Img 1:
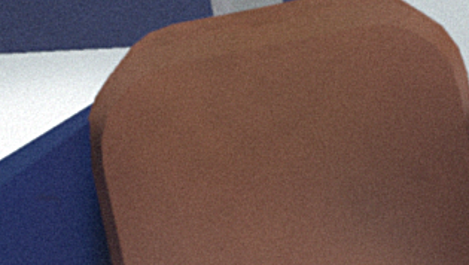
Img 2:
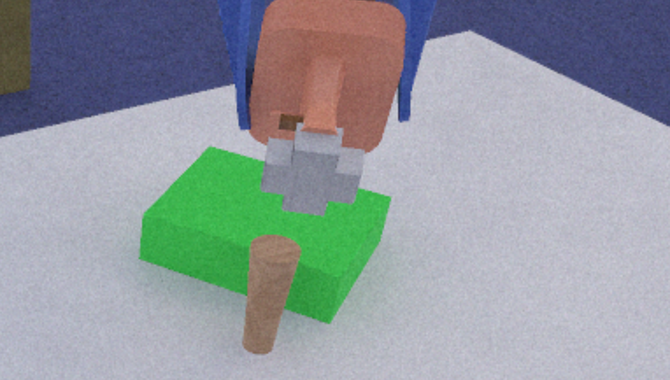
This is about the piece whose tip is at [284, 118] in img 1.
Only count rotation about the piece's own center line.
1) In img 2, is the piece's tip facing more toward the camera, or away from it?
toward

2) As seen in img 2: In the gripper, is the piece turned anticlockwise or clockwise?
clockwise

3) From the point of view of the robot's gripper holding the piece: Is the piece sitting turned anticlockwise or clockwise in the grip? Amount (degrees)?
11° anticlockwise

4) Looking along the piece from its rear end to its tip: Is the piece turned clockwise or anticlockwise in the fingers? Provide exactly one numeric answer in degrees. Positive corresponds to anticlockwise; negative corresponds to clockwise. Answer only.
11
